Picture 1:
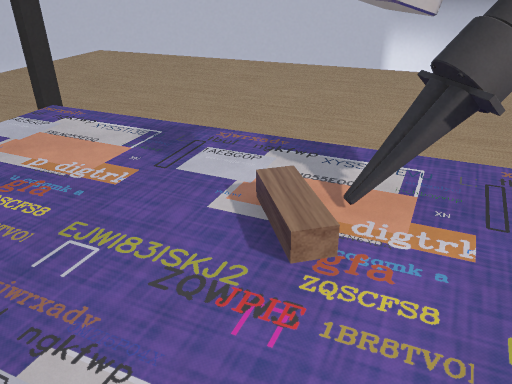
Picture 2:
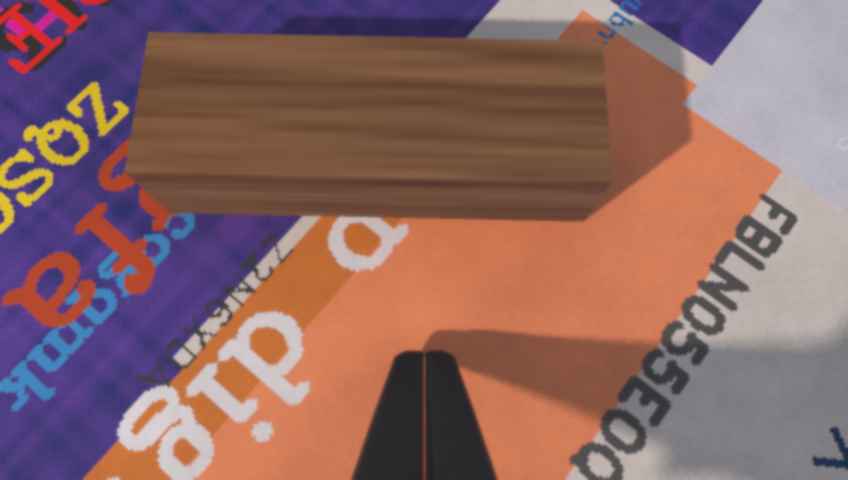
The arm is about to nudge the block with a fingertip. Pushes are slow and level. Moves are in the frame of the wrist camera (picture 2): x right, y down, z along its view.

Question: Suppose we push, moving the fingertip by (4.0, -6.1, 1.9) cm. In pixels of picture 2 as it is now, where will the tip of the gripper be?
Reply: (583, 102)

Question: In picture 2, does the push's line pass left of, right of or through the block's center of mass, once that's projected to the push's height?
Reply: Right of it

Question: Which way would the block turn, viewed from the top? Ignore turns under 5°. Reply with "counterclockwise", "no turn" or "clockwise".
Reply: counterclockwise
